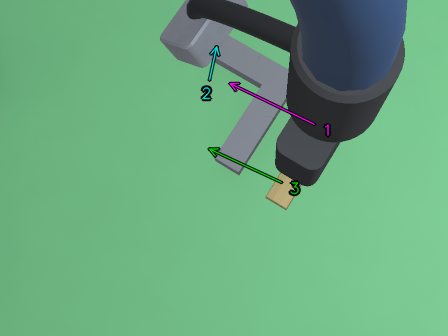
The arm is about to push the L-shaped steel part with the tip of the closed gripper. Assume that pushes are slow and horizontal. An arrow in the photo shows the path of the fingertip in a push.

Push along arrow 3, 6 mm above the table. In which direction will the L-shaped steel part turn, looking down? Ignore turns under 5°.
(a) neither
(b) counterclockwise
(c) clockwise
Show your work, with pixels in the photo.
The push goes from (281, 182) to (209, 149).
In the photo, it goes mostly left.
The center of mass is at (248, 92).
The push's line passes below the center of mass.
Pushing left, below the center of mass, turns it clockwise.
Answer: c
